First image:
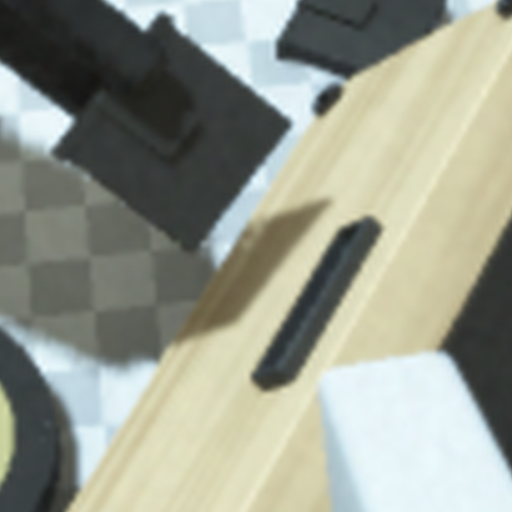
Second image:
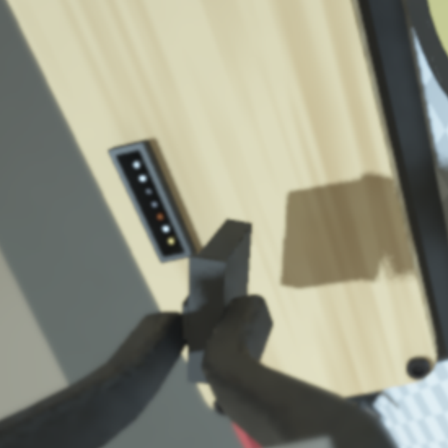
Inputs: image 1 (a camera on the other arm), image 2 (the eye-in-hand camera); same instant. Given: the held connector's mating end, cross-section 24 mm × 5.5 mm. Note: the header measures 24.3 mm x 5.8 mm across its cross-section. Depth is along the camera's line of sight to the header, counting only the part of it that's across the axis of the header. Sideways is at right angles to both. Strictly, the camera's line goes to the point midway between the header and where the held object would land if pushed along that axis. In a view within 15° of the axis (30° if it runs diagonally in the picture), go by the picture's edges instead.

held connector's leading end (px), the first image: [240, 187]
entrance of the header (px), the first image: [309, 295]
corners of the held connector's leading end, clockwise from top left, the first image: [286, 122], [296, 122], [193, 255], [186, 251]
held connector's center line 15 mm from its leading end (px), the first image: [159, 123]
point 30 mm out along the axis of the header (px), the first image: [137, 155]
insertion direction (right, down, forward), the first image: [0.76, 0.57, 0.32]
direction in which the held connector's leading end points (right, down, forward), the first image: [0.77, 0.57, 0.28]
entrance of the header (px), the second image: [151, 206]
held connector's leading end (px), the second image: [236, 272]
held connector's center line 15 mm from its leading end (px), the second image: [219, 302]
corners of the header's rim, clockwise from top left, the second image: [114, 154], [139, 148], [186, 253], [162, 258]
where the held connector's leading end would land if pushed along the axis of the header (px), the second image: [249, 253]
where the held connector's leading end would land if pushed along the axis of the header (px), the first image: [298, 235]
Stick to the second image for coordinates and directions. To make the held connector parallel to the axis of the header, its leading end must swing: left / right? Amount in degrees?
2° right
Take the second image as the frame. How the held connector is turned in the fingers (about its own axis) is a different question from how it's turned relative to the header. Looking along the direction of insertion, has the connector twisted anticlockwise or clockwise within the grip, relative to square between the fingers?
clockwise
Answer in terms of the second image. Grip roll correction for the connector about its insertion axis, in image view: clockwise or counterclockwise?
counterclockwise
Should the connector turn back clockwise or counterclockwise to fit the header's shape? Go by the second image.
counterclockwise
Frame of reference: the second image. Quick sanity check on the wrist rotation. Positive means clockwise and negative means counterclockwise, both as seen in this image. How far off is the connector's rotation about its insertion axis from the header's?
24°
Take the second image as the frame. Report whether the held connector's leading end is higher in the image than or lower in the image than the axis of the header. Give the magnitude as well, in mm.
11.5 mm lower
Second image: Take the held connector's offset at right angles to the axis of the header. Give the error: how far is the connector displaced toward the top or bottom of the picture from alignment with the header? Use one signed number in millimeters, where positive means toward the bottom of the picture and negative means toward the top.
+11.5 mm
